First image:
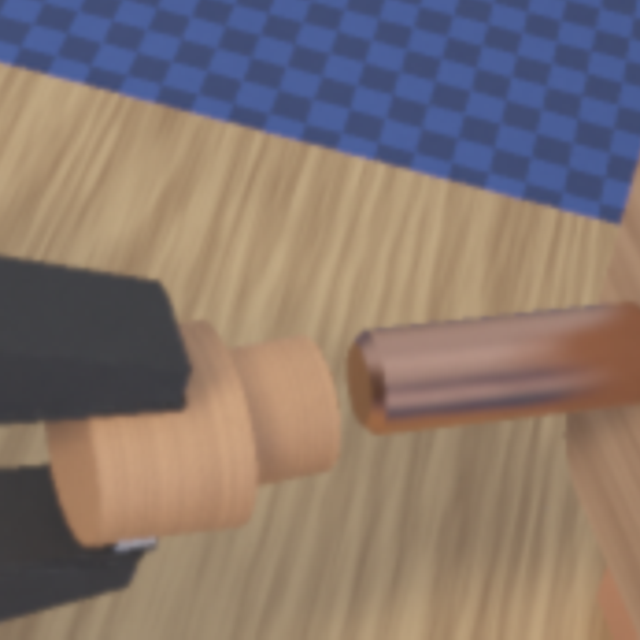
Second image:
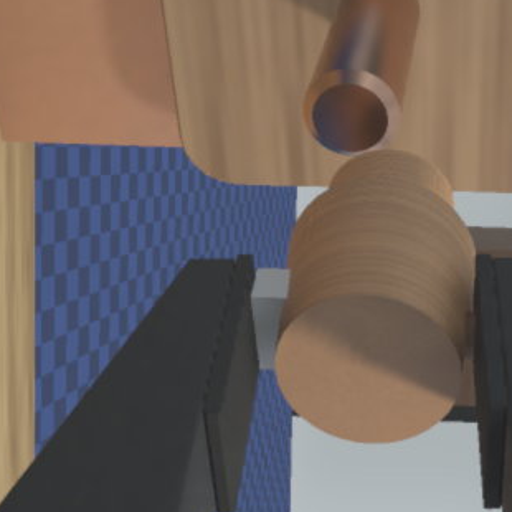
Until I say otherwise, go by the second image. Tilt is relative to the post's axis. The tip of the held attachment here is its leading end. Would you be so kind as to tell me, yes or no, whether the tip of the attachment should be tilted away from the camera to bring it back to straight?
Yes

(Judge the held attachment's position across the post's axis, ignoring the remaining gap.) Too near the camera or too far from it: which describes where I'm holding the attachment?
Too far from it.

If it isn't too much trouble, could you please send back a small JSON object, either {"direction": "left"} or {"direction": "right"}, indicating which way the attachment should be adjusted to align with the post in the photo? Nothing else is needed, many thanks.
{"direction": "left"}

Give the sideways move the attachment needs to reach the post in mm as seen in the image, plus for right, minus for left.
-9.4 mm

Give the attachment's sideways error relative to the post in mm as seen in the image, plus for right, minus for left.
+9.4 mm

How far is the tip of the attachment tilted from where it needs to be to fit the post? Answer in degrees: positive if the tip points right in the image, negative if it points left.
-2°

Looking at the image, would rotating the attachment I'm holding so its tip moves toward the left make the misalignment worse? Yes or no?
Yes

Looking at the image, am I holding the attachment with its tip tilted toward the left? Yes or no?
Yes
